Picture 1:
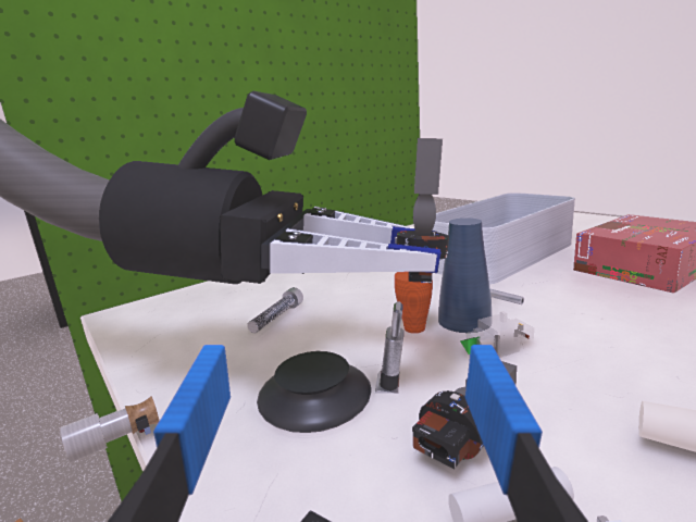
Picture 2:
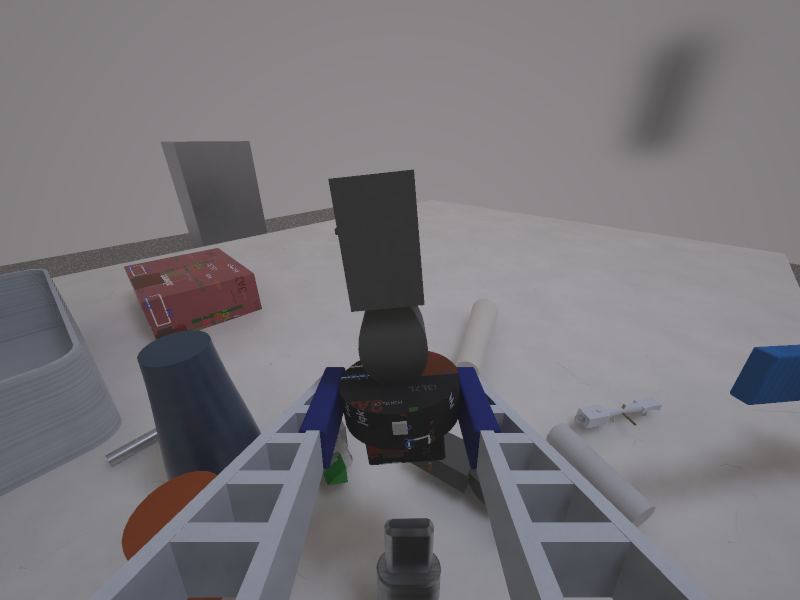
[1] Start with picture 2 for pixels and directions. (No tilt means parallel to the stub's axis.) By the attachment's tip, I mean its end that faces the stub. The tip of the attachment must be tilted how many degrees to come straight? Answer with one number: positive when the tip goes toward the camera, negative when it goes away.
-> +3.4°
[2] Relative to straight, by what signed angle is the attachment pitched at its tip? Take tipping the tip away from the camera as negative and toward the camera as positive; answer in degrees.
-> -3.4°
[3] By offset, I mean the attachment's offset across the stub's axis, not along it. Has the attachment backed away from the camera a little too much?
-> Yes
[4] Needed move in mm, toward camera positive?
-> 10.9 mm
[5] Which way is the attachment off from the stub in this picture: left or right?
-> left
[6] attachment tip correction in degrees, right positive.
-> -5.7
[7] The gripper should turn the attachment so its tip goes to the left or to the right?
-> So the tip goes to the left.
